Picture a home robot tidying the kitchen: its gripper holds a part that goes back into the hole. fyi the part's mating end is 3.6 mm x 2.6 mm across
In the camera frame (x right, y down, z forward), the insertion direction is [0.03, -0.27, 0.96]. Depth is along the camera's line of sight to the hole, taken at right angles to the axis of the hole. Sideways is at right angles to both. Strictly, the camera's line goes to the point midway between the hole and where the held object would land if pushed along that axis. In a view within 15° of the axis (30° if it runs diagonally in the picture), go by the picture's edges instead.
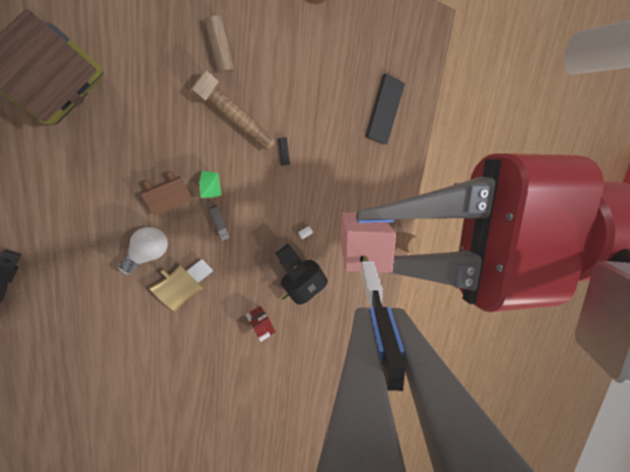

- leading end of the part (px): (365, 258)
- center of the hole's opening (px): (362, 259)
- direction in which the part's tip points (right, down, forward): [0.05, -0.31, 0.95]
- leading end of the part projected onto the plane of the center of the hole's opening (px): (365, 258)
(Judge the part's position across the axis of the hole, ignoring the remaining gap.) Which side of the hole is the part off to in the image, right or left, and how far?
Right, 1.3 mm
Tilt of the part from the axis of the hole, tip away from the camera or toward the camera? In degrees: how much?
1 degree toward
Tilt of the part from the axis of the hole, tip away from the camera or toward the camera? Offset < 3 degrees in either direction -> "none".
none
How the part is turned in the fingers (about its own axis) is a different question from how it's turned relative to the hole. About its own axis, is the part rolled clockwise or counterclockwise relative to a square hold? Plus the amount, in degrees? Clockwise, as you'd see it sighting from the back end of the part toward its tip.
Hard to tell from this view: probably between 12 degrees clockwise and 27 degrees counterclockwise. I'd look again from closer, or from another side.
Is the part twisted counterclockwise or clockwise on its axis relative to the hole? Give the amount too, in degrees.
Unclear from this view: somewhere between 19 degrees clockwise and 20 degrees counterclockwise. I'd look again from closer, or from another side.
